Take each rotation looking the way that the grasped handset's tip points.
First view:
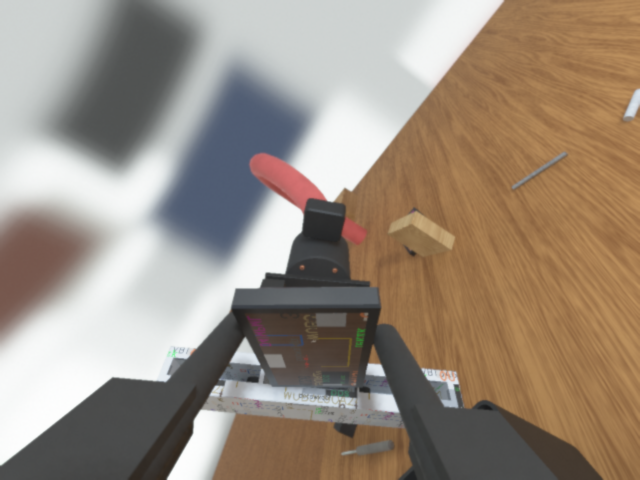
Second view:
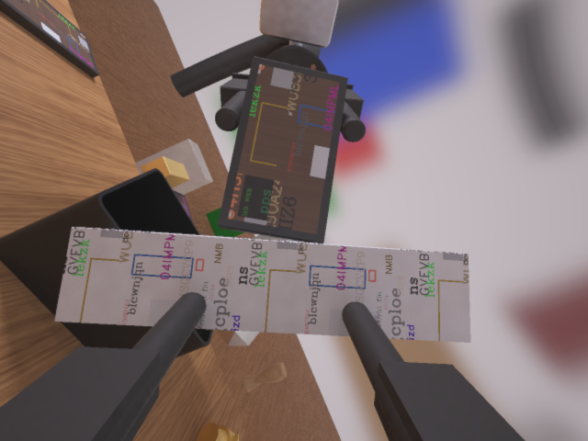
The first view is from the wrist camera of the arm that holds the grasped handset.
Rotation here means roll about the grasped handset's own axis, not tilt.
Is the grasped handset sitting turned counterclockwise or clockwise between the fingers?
Counterclockwise
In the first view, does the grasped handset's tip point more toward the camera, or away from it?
Away
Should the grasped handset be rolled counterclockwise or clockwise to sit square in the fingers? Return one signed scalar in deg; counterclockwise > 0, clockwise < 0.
-3
